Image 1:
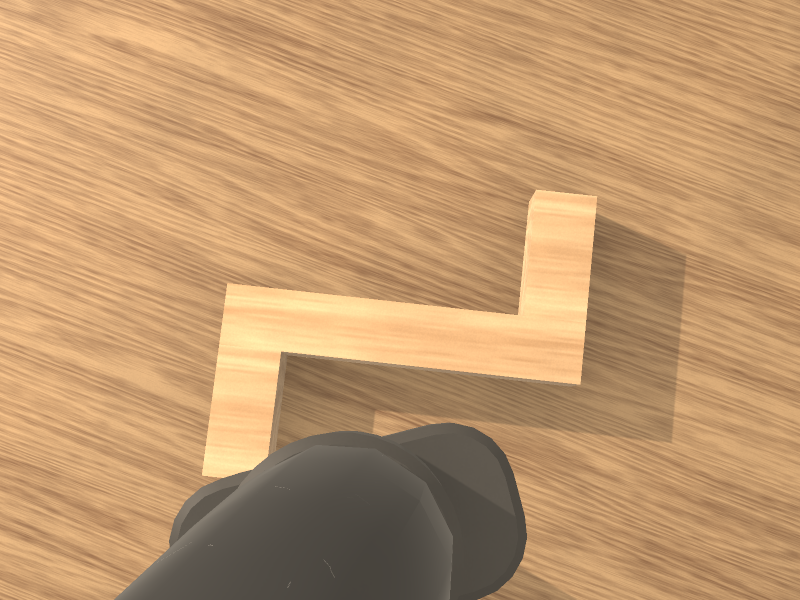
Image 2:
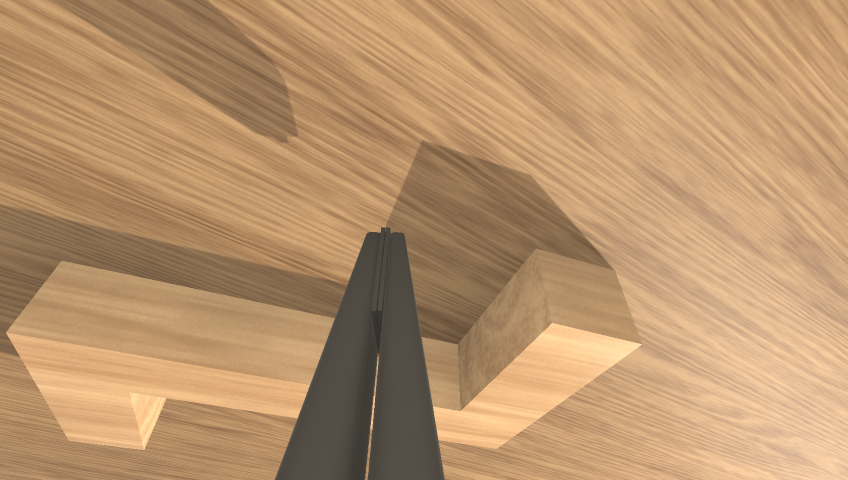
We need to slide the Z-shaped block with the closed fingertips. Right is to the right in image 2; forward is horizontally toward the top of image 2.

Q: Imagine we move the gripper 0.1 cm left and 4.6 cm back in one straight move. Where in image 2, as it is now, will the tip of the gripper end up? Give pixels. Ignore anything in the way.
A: (395, 353)

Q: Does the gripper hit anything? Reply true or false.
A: false

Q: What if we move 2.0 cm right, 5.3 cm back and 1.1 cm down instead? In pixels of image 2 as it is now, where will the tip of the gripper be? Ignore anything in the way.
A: (459, 334)

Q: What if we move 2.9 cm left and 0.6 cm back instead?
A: (273, 268)
